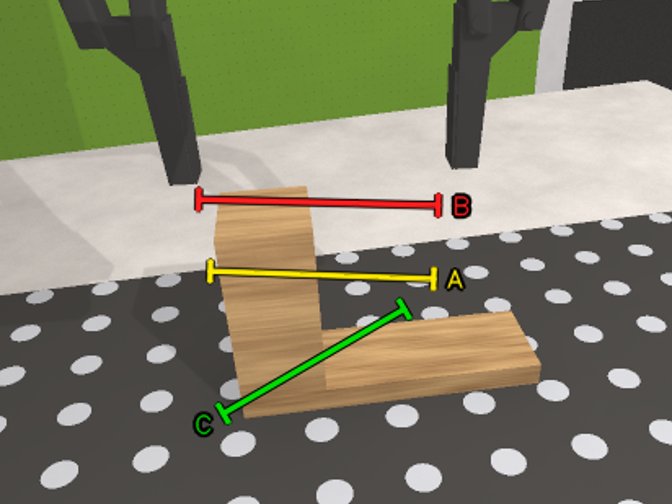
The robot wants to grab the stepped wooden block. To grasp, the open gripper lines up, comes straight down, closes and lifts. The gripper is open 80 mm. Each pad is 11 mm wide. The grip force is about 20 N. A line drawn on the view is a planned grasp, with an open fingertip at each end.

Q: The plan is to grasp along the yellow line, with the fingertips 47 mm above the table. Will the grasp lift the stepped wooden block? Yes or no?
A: Yes
